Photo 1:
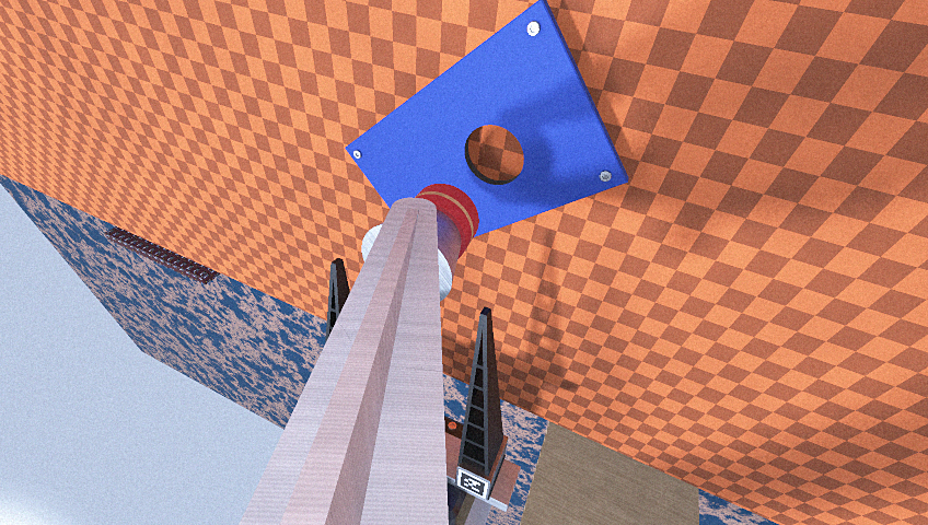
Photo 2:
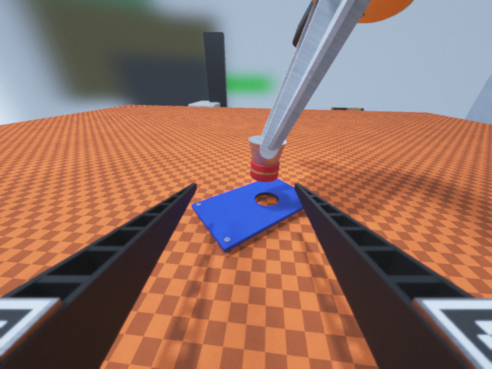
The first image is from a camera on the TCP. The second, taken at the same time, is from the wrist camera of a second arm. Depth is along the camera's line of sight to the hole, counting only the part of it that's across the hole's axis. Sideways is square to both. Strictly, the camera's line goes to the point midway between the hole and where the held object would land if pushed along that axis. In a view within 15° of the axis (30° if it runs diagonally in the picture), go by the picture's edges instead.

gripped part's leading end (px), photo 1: (448, 213)
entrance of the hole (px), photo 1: (493, 156)
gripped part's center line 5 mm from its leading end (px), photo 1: (442, 220)
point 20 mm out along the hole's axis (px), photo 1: (473, 180)
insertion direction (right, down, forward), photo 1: [0.40, -0.60, 0.69]
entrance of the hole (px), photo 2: (266, 198)
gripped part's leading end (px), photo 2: (263, 176)
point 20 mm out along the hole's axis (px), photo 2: (268, 181)
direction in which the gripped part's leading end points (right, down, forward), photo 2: [-0.05, 0.88, 0.48]
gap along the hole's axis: 29.9 mm
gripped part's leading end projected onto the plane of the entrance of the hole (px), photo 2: (262, 204)
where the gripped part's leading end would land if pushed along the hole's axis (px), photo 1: (479, 175)
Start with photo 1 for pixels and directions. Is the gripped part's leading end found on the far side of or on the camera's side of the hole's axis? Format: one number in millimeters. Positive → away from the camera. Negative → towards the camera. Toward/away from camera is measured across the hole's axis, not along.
10.6
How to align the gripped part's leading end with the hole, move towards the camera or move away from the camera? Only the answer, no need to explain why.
towards
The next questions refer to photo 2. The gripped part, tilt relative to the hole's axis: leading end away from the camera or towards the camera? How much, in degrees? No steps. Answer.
towards, 1 degree
